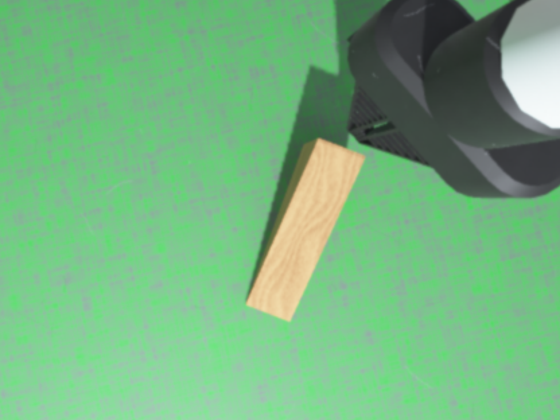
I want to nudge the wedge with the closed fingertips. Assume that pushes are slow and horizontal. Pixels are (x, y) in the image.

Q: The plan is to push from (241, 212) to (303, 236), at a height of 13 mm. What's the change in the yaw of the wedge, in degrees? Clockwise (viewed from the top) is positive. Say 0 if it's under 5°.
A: -28

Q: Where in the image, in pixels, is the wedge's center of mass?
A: (309, 208)
